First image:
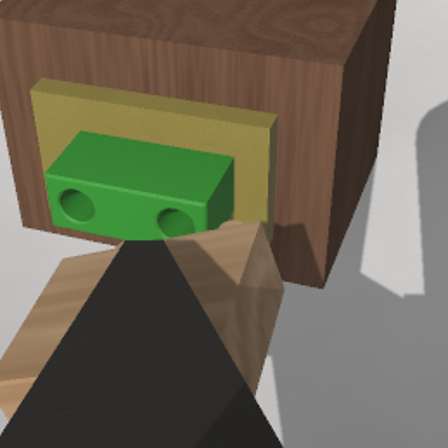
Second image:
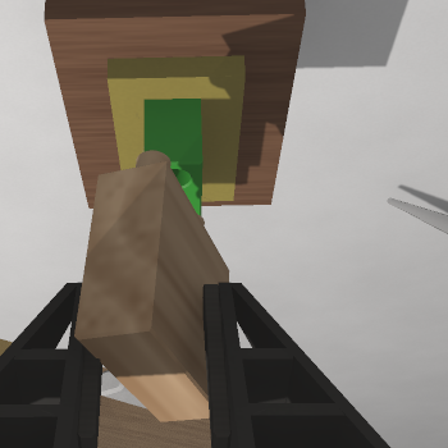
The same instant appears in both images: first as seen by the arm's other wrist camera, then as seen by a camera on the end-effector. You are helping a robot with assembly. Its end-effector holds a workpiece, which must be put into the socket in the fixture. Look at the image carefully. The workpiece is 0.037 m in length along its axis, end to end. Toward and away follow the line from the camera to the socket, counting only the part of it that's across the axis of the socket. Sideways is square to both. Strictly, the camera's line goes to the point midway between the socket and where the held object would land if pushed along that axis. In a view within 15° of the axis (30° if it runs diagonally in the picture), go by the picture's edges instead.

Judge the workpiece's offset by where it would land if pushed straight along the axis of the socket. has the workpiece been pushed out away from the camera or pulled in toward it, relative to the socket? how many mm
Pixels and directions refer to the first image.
pulled in toward the camera, 5.9 mm

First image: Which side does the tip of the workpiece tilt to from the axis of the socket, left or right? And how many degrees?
Left, 4°

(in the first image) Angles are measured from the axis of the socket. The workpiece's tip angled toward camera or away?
away

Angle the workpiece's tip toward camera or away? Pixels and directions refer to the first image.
toward

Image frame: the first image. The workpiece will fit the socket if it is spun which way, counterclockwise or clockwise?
clockwise

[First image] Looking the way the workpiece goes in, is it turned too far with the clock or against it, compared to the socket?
Against it

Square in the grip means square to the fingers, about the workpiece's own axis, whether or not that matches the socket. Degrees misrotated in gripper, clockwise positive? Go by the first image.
-22°

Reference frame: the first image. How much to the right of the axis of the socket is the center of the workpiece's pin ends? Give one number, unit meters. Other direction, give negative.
0.0101

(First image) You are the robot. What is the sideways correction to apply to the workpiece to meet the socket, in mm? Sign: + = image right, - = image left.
-10.1 mm
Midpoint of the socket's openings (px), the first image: [124, 216]
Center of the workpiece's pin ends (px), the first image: [183, 244]
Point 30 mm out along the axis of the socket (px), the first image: [39, 338]
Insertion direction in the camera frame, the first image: [0.36, -0.65, 0.67]
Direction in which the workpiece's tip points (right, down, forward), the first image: [0.25, -0.62, 0.75]
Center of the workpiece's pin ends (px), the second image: [172, 190]
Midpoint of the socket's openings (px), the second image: [174, 204]
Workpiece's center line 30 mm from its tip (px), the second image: [159, 341]
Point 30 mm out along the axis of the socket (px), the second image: [176, 350]
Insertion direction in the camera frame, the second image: [-0.01, -0.92, 0.40]
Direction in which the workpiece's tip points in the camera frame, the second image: [0.06, -0.86, 0.50]
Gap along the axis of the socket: 0.0043 m
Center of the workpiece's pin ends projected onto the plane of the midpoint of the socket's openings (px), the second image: [172, 170]
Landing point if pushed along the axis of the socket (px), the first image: [193, 228]

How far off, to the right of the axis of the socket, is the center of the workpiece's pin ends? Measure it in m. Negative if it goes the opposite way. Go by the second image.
-0.0004
